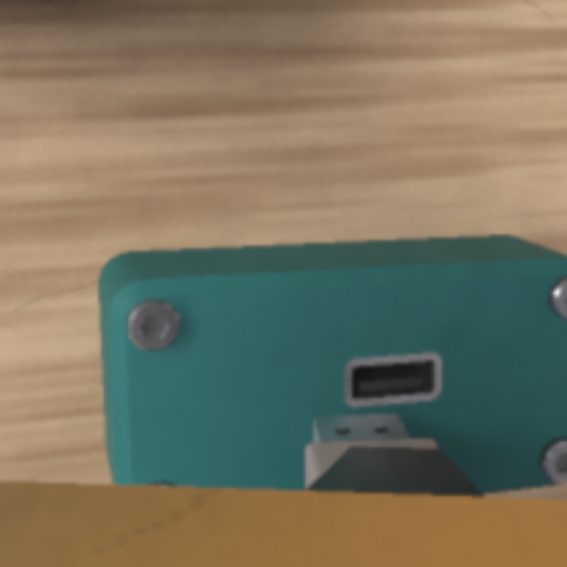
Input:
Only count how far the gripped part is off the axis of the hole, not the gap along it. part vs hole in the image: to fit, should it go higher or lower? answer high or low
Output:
high
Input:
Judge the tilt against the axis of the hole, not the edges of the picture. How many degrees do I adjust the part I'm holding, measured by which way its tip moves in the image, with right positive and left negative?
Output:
-9°
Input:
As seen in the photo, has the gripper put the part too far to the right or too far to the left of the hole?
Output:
It has put it too far to the left.
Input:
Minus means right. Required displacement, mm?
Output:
-6.0 mm
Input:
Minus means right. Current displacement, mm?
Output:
6.0 mm
